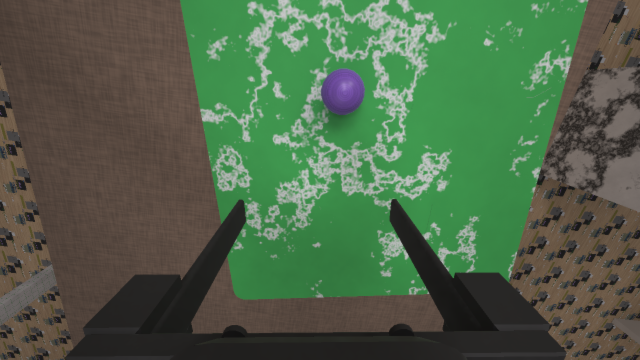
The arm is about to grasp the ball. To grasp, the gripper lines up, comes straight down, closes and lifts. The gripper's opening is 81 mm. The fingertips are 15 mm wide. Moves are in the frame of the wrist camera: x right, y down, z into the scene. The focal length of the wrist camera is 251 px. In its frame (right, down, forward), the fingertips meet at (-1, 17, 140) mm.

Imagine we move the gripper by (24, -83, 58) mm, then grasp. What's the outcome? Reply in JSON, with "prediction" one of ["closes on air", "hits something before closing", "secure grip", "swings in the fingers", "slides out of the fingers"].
{"prediction": "slides out of the fingers"}

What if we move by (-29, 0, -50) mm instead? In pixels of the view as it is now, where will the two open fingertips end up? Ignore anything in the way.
(123, 228) and (349, 227)

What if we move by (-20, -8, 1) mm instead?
(210, 195) and (353, 195)
